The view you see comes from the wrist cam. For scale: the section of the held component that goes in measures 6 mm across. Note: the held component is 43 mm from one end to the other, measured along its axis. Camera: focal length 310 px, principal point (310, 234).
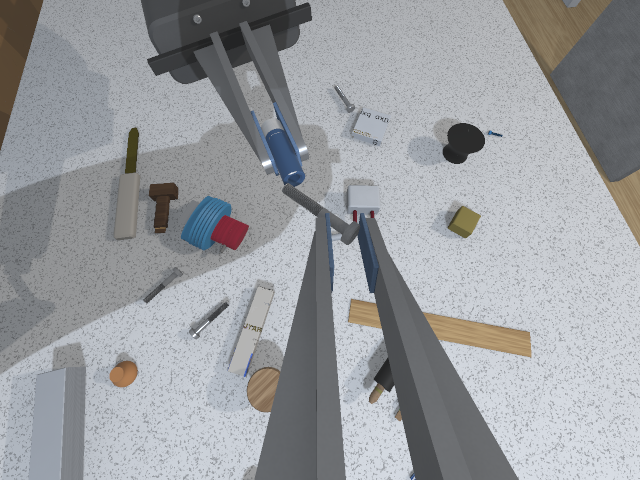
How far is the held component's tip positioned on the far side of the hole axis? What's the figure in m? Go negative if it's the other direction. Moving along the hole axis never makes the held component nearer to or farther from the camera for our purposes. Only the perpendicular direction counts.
0.0011
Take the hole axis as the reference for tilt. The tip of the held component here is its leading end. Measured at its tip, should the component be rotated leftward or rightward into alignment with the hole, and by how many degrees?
Rightward, 29°
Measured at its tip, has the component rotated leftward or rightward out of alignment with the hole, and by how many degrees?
Leftward, 29°
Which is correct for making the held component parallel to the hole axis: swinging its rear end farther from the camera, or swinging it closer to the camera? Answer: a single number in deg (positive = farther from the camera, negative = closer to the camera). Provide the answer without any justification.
-7
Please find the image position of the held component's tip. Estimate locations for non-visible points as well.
(285, 187)
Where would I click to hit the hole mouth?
(294, 180)
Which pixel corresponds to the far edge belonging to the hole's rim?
(296, 183)
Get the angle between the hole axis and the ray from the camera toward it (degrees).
53 degrees
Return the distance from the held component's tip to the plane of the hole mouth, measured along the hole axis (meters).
0.0015 m
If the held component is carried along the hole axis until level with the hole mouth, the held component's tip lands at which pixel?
(284, 185)
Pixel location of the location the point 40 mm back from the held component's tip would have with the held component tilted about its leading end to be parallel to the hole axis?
(313, 254)
